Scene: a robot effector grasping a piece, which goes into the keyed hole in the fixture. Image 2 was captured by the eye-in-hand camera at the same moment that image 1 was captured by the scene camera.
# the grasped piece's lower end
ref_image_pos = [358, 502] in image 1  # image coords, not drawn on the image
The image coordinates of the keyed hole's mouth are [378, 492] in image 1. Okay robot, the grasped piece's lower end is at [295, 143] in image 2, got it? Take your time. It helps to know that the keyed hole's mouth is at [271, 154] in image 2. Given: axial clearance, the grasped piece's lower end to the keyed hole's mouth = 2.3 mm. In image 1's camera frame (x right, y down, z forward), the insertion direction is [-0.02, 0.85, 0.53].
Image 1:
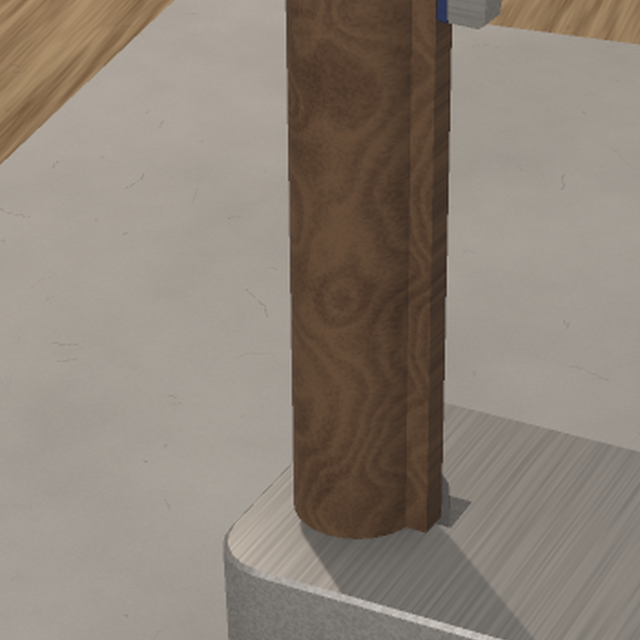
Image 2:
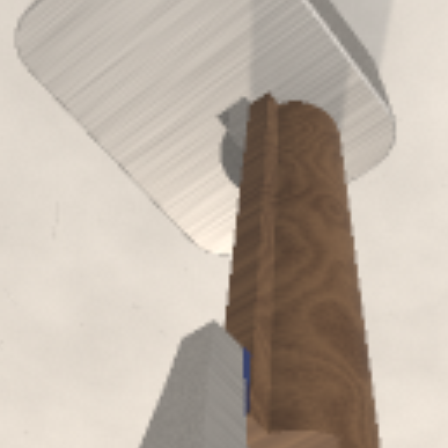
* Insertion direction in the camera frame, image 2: [0.01, -0.45, 0.89]
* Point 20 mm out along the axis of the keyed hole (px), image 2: [271, 191]
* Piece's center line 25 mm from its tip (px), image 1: [358, 384]
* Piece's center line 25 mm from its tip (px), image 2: [295, 191]
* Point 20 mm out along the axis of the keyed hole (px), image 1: [376, 400]
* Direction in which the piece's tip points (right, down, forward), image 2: [0.03, -0.46, 0.89]
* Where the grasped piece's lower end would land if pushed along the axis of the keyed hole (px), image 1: [358, 512]
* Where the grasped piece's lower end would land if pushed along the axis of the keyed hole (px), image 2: [294, 139]
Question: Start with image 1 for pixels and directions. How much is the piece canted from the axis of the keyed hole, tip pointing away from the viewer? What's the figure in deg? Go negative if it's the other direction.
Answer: -1
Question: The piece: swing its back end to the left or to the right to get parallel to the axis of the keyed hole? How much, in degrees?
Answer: 1° left
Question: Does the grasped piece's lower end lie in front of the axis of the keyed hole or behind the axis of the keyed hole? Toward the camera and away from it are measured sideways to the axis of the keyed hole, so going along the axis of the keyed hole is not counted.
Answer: In front
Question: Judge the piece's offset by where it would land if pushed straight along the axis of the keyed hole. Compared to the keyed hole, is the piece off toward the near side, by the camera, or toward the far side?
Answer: Toward the near side, 6.5 mm.
